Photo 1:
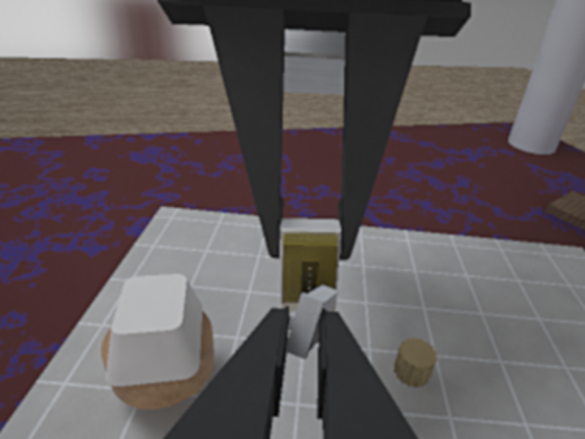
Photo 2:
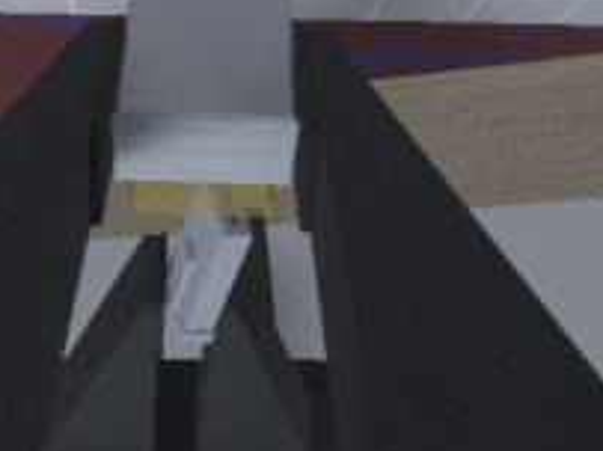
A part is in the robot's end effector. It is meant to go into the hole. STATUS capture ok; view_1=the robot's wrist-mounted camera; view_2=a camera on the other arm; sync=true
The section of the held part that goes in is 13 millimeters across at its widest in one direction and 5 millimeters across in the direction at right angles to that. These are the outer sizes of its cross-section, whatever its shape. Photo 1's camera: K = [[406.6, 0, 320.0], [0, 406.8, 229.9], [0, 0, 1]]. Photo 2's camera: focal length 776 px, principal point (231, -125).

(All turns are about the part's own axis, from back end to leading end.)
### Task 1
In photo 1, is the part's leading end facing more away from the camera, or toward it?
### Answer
Away
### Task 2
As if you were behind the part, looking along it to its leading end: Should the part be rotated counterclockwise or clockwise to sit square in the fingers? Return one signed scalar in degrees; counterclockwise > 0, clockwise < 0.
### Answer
+13
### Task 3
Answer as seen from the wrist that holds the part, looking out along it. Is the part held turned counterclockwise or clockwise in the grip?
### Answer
Clockwise
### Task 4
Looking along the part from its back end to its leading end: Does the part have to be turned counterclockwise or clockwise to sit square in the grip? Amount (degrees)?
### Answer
Counterclockwise, 13°
